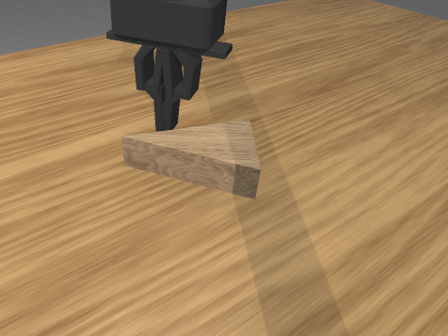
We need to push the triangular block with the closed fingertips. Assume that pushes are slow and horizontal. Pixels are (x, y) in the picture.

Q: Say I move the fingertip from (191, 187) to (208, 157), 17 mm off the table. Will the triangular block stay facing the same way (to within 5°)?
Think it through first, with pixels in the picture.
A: In the picture, it goes mostly up.
The center of mass is at (209, 155).
The push's line passes through the center of mass.
Pushing up, through the center of mass, slides it with almost no turn.
Answer: Yes
